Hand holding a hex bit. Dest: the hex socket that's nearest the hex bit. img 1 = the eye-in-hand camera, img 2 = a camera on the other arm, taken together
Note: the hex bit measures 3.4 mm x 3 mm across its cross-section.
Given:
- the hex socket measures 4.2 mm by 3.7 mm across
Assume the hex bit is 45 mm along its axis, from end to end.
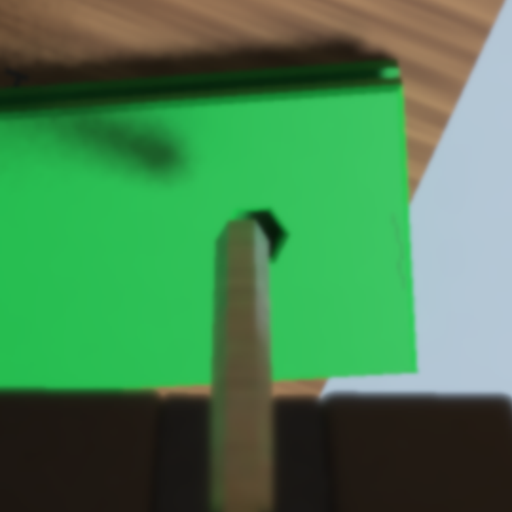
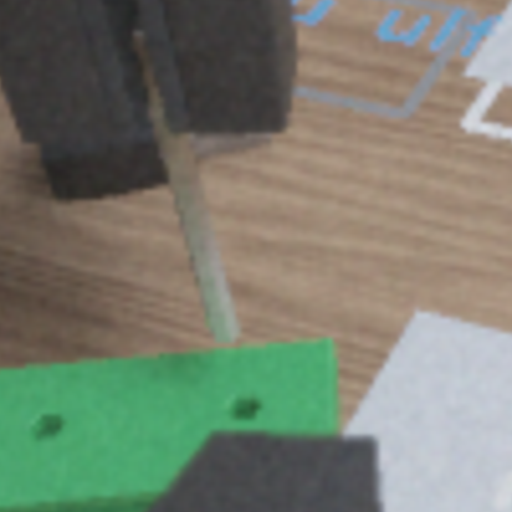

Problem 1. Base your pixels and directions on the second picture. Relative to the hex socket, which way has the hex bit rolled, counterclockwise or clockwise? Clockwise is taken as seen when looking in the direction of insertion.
Clockwise

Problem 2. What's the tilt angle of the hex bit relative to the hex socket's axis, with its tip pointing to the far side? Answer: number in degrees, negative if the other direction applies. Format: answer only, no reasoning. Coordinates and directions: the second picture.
1

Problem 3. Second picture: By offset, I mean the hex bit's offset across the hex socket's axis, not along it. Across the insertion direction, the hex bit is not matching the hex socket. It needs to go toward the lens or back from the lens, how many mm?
Toward the lens, 3 mm.

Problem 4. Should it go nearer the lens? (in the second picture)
Yes
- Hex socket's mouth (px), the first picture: (254, 236)
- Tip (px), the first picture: (241, 239)
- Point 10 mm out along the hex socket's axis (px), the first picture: (255, 293)
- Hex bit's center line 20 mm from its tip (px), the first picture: (241, 377)
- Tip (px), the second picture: (225, 334)
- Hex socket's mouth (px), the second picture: (243, 406)
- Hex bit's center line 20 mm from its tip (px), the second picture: (193, 211)
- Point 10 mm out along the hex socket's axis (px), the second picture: (228, 349)
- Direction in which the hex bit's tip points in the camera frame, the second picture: [0.03, 0.70, 0.71]
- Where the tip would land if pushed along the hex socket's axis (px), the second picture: (238, 385)
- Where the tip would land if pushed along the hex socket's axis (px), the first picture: (241, 191)

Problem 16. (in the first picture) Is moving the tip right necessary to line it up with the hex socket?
Yes

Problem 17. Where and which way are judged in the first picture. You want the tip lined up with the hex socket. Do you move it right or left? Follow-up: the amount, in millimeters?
1 mm right

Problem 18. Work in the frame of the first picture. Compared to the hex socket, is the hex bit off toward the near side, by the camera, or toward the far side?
Toward the near side, 3 mm.
